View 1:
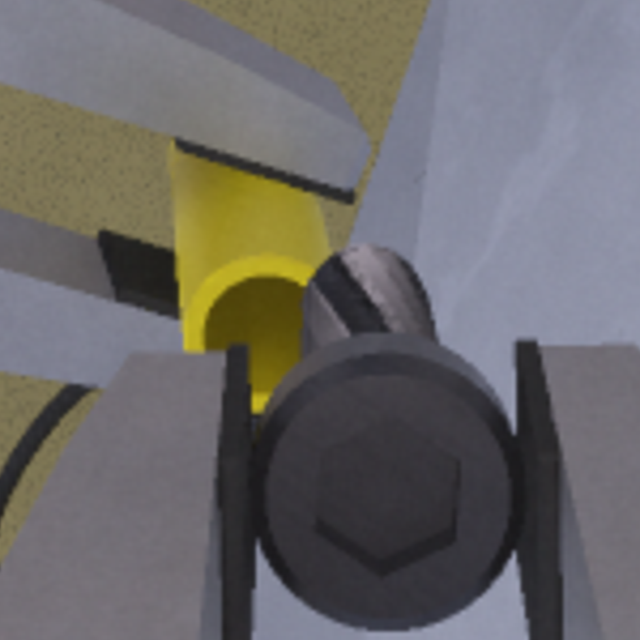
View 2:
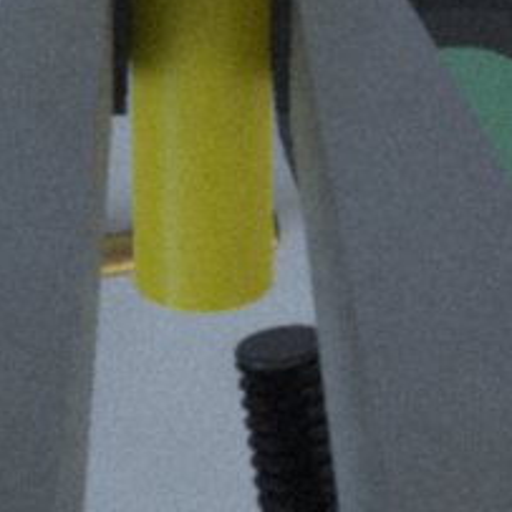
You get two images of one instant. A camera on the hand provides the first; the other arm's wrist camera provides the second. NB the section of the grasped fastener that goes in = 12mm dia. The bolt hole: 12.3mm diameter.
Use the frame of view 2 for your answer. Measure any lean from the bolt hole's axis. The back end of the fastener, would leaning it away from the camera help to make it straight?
Yes
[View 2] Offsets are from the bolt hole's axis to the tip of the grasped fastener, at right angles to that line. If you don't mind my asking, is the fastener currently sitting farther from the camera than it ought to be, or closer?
farther
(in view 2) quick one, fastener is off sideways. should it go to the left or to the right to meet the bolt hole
to the left
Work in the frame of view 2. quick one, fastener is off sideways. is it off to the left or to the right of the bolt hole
to the right
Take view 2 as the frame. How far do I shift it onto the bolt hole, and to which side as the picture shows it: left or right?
9.0 mm to the left
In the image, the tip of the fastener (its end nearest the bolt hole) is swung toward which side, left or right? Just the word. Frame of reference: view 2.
left
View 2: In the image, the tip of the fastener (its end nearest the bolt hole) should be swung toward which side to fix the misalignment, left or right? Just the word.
right
